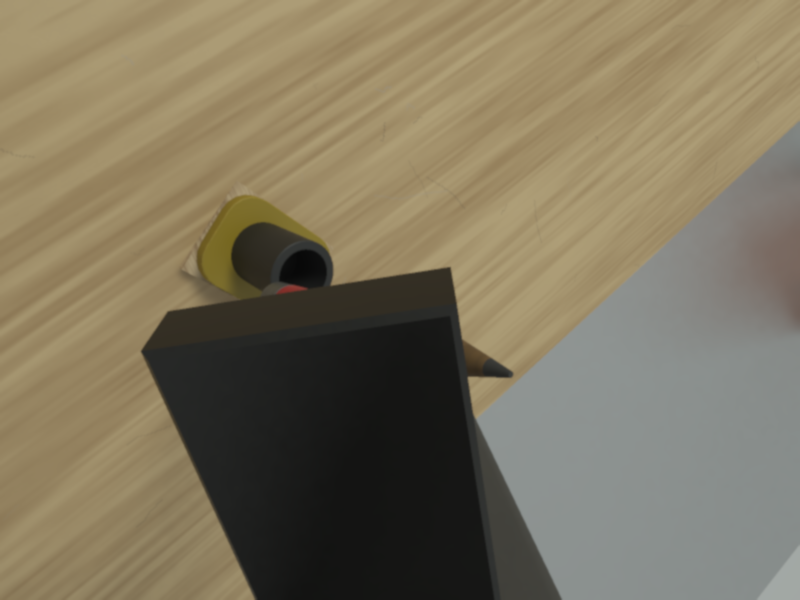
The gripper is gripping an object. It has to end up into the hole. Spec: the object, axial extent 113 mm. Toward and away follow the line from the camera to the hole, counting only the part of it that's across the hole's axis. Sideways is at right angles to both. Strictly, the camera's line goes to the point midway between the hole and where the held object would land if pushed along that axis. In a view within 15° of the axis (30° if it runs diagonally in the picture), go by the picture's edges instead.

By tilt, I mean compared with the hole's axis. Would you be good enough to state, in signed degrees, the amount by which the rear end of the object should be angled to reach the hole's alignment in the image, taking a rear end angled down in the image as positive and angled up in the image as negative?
+7°
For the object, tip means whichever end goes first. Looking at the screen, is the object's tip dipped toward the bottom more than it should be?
Yes
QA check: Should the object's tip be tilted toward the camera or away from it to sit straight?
The tip should be tilted 6° toward the camera.
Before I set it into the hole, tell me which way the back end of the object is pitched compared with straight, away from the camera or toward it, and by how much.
Toward the camera by 6°
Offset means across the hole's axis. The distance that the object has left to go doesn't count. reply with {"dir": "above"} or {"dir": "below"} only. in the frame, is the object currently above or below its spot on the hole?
{"dir": "below"}
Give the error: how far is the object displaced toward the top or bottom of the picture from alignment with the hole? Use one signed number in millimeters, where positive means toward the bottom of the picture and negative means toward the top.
+13.1 mm
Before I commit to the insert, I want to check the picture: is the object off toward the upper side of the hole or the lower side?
It's off toward the lower side in the picture.
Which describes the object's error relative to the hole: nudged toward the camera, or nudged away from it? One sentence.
It's nudged toward the camera.
